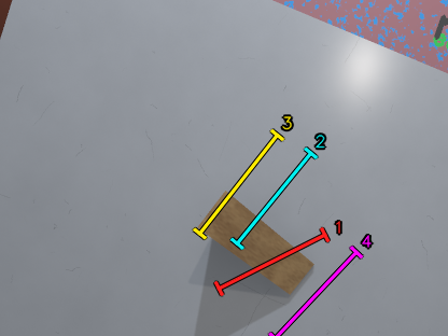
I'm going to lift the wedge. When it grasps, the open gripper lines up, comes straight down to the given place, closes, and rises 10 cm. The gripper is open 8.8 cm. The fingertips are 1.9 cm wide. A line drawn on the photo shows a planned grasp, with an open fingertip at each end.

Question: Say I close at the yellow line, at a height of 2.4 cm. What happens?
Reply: It's held firmly, and lifts cleanly.
